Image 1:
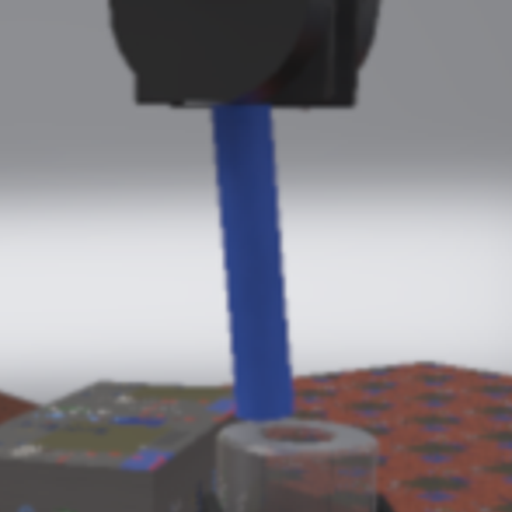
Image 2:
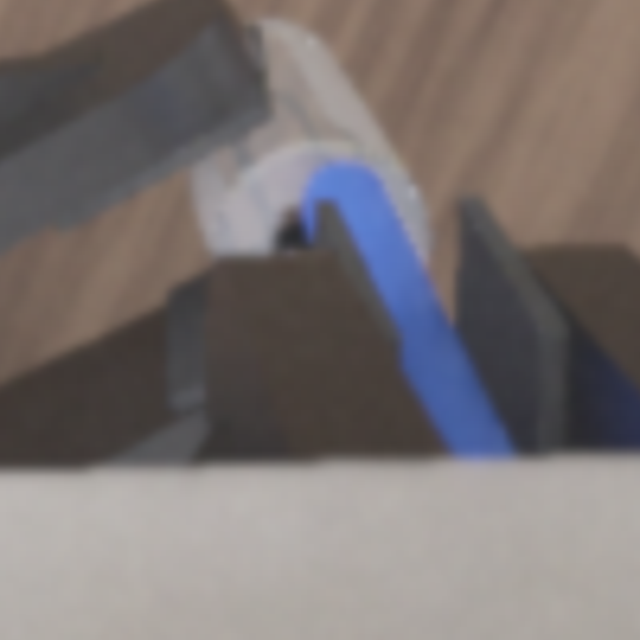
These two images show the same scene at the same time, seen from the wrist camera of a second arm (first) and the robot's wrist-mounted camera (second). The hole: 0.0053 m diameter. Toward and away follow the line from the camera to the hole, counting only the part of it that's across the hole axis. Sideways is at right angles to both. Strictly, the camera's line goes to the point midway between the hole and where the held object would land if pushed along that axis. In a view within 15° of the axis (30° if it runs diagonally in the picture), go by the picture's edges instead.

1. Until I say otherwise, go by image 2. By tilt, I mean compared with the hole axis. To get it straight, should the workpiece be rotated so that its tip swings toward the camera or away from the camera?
Toward the camera
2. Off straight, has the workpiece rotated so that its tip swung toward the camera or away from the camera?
Away from the camera
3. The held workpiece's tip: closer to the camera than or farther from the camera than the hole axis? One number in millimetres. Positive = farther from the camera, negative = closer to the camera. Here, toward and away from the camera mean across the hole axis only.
-2
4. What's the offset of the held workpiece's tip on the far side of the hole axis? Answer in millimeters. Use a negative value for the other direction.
-2
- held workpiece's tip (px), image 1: (265, 415)
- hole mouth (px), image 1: (296, 434)
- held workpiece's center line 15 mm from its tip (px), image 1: (250, 221)
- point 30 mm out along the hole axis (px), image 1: (303, 30)
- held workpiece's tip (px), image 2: (344, 202)
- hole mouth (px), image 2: (323, 247)
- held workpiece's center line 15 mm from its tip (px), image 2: (379, 288)
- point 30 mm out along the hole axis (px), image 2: (447, 511)
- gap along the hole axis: 1 mm
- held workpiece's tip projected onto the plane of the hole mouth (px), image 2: (341, 196)
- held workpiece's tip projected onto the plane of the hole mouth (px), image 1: (265, 427)
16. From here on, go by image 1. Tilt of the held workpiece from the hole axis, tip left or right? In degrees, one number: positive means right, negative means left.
5
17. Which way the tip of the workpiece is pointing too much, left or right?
It points too much to the right.
